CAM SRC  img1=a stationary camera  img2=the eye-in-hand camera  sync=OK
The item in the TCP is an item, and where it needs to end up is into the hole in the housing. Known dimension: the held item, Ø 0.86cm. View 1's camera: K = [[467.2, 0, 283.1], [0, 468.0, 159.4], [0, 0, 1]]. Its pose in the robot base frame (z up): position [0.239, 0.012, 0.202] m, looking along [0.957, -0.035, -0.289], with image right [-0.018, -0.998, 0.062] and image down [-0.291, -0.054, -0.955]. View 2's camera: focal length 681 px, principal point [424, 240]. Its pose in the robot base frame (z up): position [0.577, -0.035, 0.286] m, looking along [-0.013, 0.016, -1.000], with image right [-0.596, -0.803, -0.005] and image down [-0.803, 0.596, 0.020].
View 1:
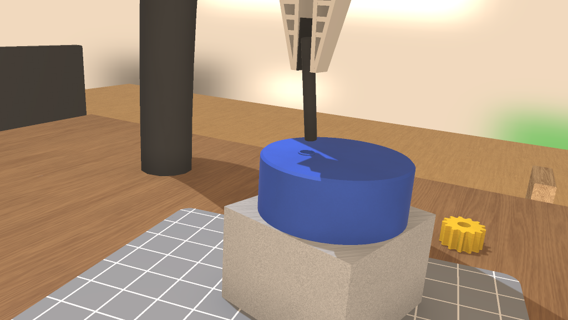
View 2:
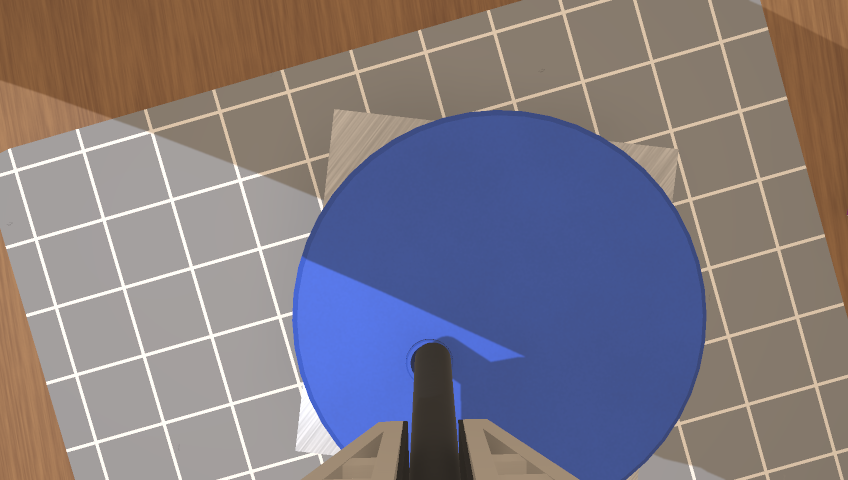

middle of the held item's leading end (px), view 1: [310, 138]
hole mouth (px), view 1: [306, 151]
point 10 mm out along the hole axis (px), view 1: [307, 137]
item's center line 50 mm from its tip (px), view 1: [308, 67]
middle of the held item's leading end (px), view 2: [432, 359]
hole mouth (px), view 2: [429, 363]
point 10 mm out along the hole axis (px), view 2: [429, 371]
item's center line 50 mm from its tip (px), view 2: [434, 474]
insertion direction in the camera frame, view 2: [0.01, -0.02, 1.00]
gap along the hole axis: 8.9 mm
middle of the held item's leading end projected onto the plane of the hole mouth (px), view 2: [432, 352]
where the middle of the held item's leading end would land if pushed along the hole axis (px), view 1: [309, 151]
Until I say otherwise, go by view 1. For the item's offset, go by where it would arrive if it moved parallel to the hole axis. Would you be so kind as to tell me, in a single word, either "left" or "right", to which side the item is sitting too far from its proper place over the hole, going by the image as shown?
right
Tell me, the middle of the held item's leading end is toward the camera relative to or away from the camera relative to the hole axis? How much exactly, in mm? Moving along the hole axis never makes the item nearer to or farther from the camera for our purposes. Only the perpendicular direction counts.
away, 1.9 mm
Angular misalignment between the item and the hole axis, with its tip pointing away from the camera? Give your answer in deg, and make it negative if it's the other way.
10
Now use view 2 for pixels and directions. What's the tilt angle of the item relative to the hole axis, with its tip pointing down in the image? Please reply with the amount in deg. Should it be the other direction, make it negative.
-11
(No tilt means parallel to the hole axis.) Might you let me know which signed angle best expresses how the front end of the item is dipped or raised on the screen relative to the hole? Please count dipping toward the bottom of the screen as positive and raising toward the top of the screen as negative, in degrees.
-11°
